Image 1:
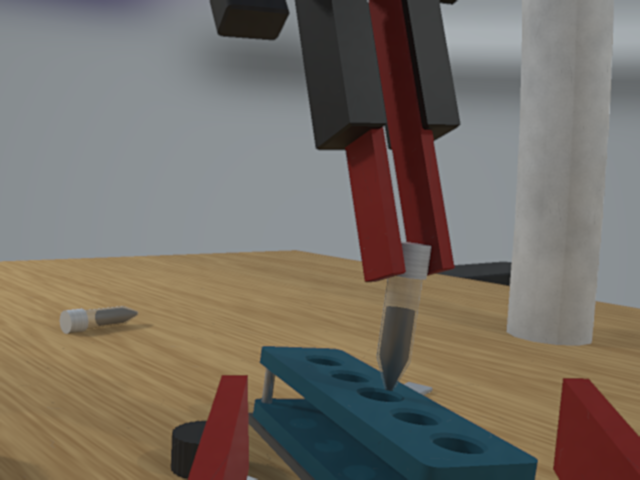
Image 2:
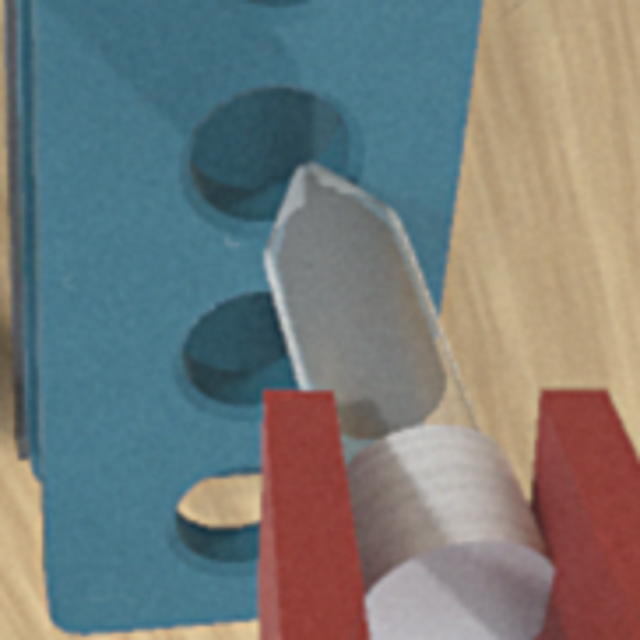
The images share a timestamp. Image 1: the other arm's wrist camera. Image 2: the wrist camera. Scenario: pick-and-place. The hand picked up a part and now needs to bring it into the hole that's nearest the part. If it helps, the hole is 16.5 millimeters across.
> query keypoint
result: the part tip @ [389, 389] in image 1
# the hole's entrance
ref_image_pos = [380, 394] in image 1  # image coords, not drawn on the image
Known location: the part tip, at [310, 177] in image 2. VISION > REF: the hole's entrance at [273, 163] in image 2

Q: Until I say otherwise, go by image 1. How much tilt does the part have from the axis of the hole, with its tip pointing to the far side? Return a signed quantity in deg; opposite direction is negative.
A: 0.0

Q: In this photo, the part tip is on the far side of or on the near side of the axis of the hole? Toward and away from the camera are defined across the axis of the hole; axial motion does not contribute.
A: far side

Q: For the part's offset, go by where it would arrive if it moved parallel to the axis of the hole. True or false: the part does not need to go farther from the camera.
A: True

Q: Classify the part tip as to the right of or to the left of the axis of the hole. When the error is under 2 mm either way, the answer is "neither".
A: right

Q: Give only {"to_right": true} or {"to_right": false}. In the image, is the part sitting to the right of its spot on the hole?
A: {"to_right": true}
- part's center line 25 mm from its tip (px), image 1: [398, 327]
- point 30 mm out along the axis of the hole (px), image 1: [391, 319]
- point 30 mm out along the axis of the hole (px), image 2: [334, 359]
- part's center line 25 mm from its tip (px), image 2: [365, 339]
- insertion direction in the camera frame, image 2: [-0.16, -0.53, 0.84]
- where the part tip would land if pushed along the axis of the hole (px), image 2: [306, 165]
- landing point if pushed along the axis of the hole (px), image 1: [388, 394]
